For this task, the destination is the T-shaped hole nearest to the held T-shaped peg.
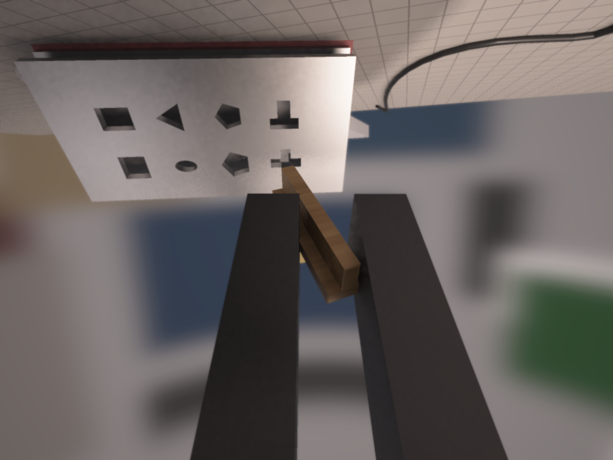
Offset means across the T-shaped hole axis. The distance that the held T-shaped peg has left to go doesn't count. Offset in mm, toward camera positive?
-0.7 mm

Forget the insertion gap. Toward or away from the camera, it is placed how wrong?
Too far away from the camera

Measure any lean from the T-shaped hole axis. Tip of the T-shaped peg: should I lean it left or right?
Right.

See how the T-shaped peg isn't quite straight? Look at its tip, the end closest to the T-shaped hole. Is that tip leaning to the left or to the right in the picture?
Left

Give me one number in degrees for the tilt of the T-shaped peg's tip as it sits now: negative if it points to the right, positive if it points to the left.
+17°
